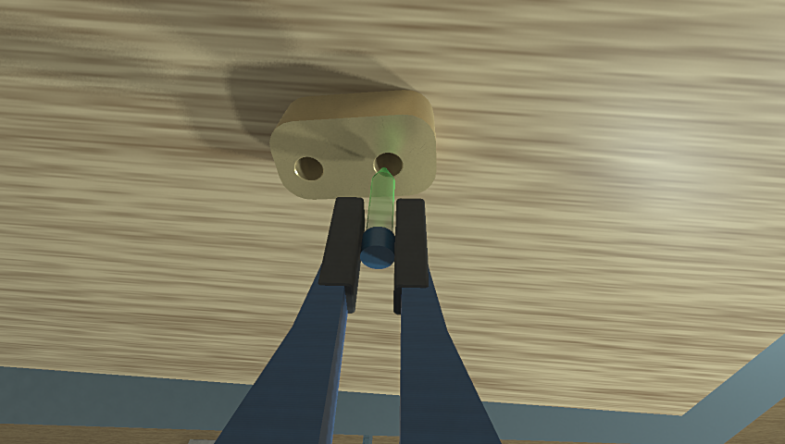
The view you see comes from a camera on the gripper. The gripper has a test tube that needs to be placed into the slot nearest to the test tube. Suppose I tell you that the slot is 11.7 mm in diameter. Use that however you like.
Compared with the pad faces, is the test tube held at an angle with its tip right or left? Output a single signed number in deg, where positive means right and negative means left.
0.0

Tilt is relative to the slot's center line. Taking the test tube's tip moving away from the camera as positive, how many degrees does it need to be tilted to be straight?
1.7°

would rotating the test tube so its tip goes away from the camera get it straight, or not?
yes

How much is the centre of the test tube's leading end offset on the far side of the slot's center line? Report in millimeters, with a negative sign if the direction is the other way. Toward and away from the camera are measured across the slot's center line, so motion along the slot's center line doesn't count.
-1

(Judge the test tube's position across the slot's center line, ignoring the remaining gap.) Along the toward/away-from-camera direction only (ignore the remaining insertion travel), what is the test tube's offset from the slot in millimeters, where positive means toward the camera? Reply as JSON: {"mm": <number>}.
{"mm": 1}

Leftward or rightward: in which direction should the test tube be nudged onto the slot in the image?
Rightward

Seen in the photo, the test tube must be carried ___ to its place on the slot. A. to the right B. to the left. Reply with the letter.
A

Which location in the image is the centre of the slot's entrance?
(388, 165)

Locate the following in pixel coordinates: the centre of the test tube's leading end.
(384, 169)

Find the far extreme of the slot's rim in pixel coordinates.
(386, 177)

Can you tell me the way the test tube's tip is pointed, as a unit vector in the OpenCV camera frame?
[0.03, -0.67, 0.74]

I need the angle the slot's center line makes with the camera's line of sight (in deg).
32.0 degrees

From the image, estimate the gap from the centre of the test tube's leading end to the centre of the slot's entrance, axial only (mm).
5 mm

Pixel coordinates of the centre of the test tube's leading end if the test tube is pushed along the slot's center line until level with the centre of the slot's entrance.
(384, 163)
